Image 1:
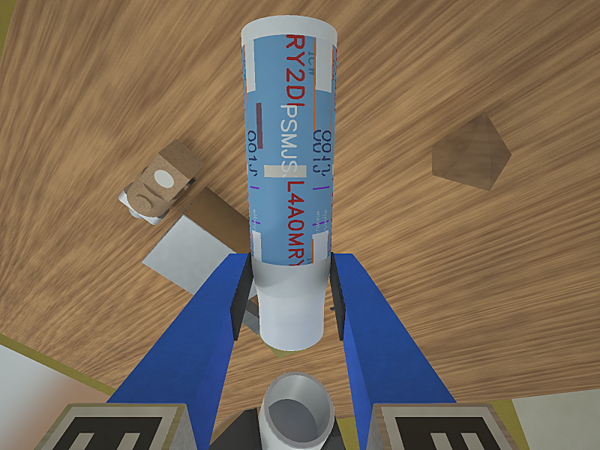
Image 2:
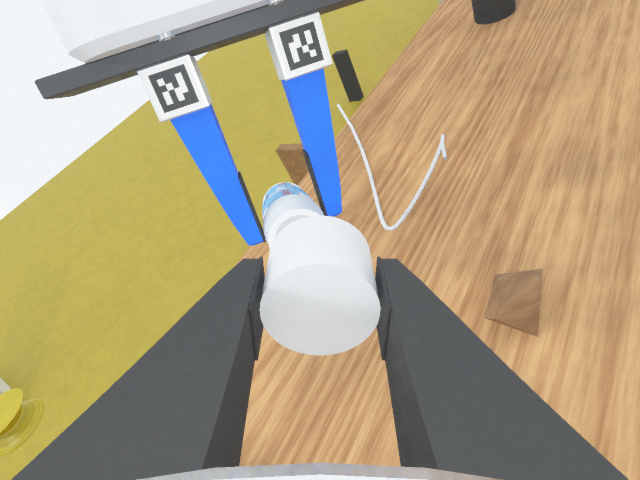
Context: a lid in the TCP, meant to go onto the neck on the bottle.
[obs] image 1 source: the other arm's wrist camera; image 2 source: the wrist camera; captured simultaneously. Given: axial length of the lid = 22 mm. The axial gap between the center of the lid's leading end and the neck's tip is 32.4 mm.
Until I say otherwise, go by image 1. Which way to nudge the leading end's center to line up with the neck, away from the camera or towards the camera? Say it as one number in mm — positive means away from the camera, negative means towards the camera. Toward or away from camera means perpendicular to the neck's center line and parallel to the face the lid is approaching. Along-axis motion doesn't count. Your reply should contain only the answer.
1
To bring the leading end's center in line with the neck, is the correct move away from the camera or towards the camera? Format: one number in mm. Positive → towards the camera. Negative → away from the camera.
-1
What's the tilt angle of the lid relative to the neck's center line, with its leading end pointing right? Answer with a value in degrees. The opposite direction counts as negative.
13.0
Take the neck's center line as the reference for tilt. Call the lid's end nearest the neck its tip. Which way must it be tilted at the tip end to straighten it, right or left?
left
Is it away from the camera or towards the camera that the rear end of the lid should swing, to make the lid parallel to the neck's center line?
Towards
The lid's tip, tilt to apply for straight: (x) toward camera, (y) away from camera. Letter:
y
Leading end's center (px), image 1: [299, 405]
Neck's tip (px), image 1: [291, 330]
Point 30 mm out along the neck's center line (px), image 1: [292, 398]
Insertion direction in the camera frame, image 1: [0.00, -0.97, -0.25]
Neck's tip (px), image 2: [300, 240]
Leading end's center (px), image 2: [320, 259]
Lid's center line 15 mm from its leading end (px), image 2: [320, 293]
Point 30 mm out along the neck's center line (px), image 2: [310, 263]
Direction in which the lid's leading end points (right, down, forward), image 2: [0.00, -0.53, 0.85]
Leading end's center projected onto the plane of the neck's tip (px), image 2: [307, 235]
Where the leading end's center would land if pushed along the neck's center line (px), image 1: [299, 332]
